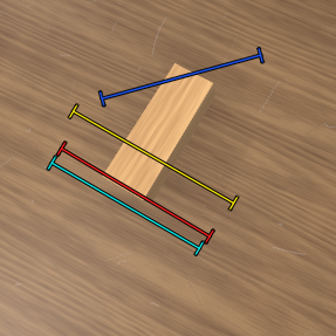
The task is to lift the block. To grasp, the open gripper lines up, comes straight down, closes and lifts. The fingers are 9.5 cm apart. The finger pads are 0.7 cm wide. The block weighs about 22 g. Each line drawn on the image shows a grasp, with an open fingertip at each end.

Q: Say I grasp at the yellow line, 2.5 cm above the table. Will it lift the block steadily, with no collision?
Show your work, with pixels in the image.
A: Open fingertips: (73, 111) and (233, 203)
Way in: clear.
Between the pads: nothing. They close 0.3 cm short of it.
Answer: No
